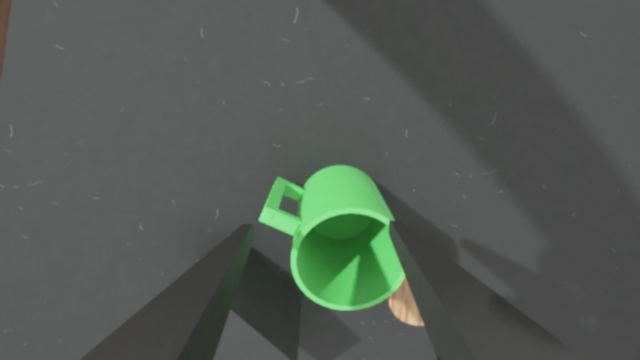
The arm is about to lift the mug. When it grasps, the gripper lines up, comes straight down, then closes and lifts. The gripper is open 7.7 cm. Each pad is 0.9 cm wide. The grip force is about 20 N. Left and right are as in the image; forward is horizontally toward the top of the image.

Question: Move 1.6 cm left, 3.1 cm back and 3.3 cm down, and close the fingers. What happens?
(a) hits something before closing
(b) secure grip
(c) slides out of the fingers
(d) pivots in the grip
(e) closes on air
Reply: b
